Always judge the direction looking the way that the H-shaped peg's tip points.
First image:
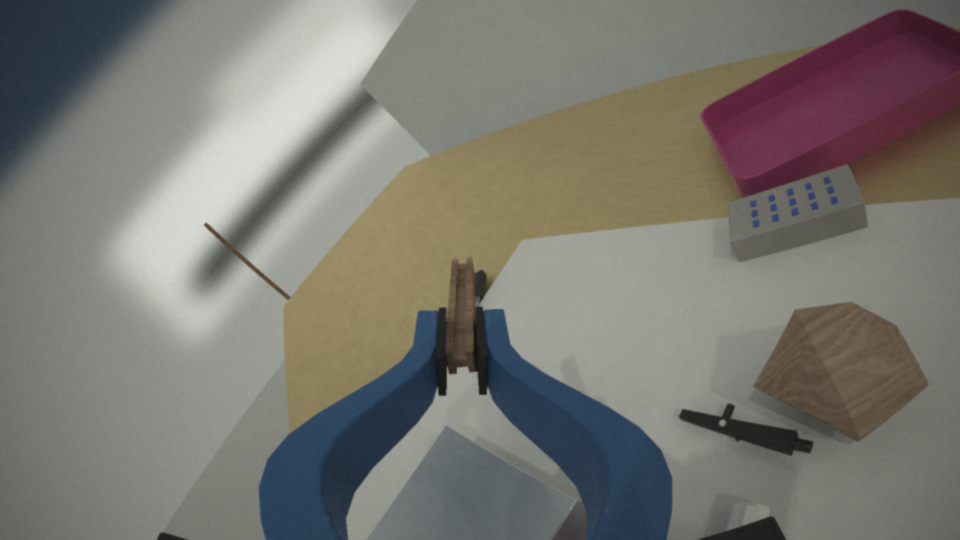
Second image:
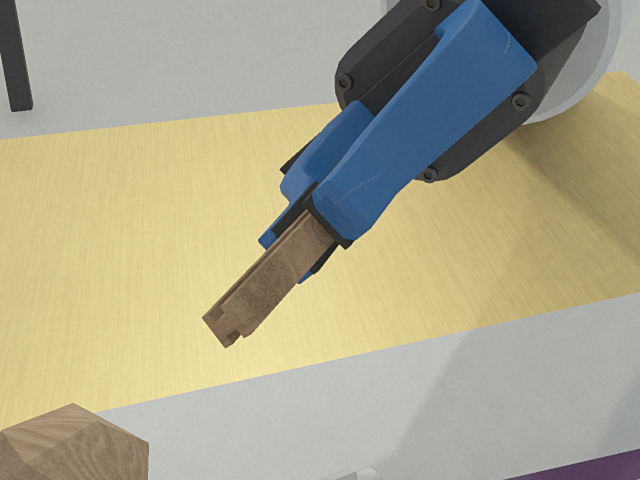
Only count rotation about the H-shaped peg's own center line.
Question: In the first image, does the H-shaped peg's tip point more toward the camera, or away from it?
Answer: away
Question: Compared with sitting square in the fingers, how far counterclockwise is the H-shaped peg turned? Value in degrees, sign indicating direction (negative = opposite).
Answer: +7
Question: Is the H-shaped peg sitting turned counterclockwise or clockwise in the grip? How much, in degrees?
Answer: 7 degrees counterclockwise
